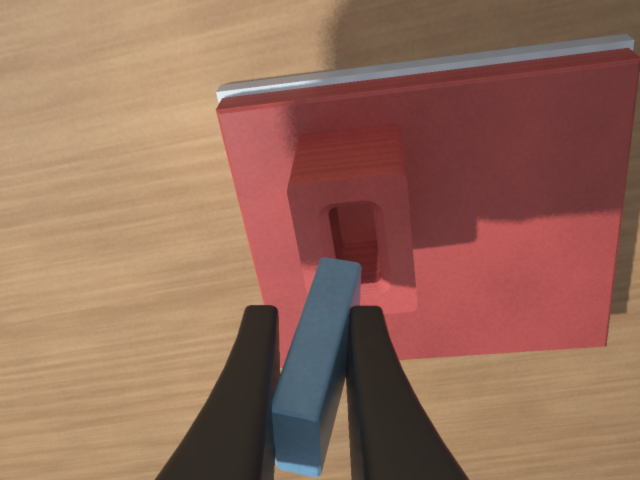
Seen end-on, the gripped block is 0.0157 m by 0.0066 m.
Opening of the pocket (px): [355, 251]
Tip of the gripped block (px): [340, 291]
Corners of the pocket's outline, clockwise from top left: [326, 213], [372, 208], [382, 287], [339, 291]
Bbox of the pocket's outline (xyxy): [326, 208, 382, 291]
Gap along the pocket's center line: 12 mm
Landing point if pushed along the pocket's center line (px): [343, 251]
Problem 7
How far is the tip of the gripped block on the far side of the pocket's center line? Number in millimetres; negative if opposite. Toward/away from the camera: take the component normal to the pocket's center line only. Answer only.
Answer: 0
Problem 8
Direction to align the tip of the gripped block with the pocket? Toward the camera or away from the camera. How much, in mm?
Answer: 0 mm
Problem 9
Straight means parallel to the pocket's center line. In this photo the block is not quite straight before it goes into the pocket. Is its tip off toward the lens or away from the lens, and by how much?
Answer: Toward the lens, 10.8°
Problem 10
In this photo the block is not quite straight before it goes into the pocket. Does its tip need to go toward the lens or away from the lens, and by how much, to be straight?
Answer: Away from the lens, 10.8°
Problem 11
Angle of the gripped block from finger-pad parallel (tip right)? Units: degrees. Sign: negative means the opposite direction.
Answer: 13.9
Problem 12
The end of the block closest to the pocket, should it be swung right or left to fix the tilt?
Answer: It should be swung left.
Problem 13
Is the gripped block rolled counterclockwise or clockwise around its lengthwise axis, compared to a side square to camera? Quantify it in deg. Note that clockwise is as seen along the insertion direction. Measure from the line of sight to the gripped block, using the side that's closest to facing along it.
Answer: 10.8° counterclockwise
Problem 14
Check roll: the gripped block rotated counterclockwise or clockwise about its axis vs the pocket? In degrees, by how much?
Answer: 8.9° clockwise
